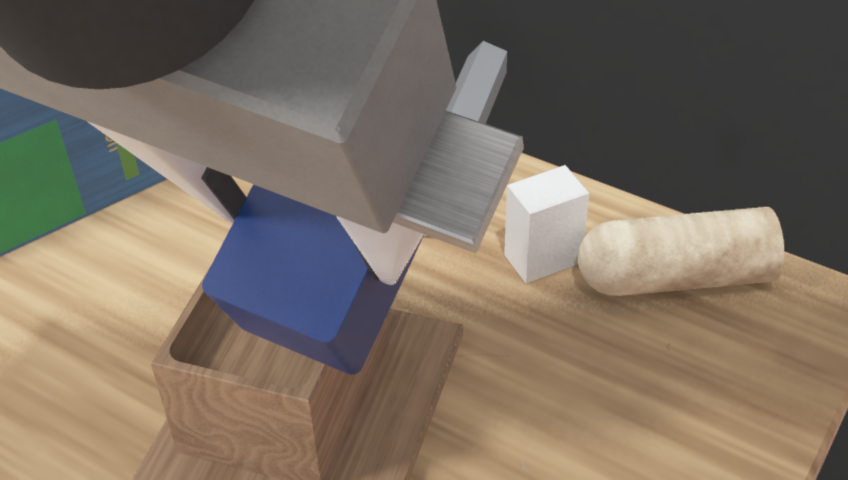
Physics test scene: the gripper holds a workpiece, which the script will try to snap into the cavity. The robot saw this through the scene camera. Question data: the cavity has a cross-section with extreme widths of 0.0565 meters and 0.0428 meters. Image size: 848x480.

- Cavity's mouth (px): (271, 302)
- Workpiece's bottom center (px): (336, 269)
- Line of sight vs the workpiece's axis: 23 degrees
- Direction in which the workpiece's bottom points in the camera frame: [0.14, 0.35, 0.93]
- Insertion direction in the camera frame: [0.02, 0.71, 0.70]
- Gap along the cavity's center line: 18 mm
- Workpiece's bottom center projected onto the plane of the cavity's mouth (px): (340, 312)
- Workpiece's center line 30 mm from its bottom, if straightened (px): (327, 190)
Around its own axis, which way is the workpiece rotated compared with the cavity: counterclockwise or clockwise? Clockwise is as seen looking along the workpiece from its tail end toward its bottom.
Clockwise
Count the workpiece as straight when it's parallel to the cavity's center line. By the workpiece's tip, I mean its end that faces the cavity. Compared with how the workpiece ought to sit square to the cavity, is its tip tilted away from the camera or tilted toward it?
Away from the camera
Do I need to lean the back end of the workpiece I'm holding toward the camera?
No.
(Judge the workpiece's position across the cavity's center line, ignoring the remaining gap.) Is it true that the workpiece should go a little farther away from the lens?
Yes
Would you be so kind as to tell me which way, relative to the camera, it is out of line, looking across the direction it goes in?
Toward the camera
